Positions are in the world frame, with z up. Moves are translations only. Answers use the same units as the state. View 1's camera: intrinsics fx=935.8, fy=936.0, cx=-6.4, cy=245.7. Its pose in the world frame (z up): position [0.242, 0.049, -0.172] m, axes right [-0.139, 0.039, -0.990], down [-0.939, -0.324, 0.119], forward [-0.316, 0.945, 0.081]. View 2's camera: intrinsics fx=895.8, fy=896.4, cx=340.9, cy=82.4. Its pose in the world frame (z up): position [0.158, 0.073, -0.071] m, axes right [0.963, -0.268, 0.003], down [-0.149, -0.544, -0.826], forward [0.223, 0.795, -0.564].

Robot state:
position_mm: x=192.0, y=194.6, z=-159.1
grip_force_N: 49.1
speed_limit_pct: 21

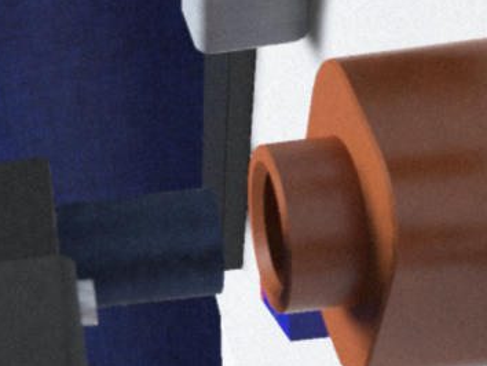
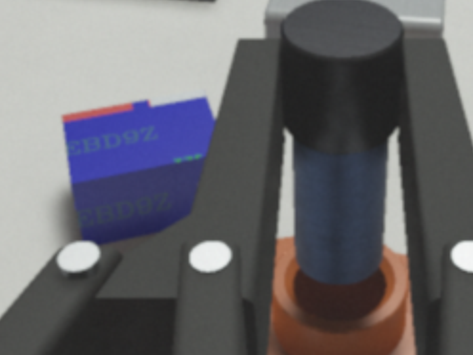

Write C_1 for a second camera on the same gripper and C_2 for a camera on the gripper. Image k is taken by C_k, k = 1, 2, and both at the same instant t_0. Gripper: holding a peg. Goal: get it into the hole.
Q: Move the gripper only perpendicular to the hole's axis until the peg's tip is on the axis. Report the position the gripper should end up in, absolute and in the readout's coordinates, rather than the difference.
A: x=192.5, y=195.7, z=-159.1
